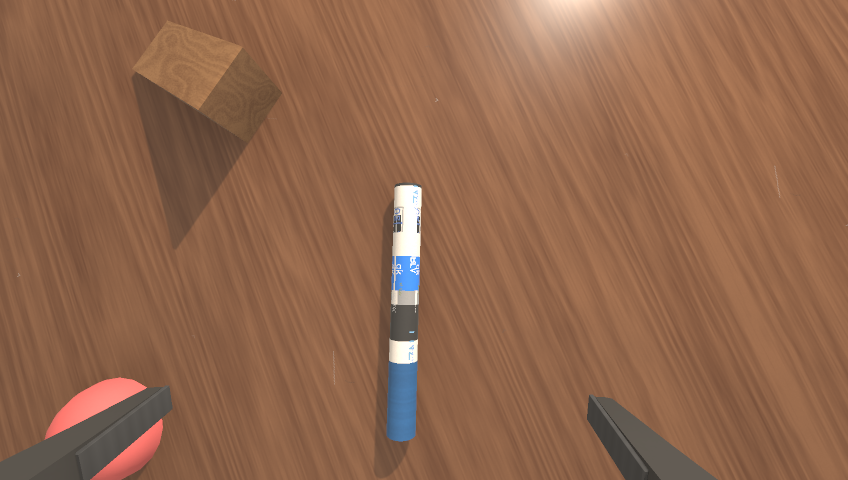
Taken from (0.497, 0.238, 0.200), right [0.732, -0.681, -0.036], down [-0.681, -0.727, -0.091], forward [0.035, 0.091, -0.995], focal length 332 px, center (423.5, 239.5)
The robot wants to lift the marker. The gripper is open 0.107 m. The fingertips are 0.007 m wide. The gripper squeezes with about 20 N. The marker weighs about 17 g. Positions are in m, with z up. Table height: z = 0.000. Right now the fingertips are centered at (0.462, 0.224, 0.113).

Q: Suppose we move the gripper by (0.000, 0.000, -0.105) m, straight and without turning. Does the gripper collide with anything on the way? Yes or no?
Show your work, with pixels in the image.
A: Path of the gripper's tip: (374, 401) to (408, 329)
Height above the table: 0.113 m to 0.008 m
Nothing is in the way.
Answer: No

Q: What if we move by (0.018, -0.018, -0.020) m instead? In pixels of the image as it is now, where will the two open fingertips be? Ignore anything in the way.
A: (299, 378) and (644, 385)

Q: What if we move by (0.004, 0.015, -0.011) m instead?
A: (179, 334) and (542, 340)

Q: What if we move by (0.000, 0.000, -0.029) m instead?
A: (237, 365) and (548, 371)

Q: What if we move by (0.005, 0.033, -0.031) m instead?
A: (194, 285) and (490, 288)

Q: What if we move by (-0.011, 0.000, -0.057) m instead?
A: (256, 364) and (506, 369)
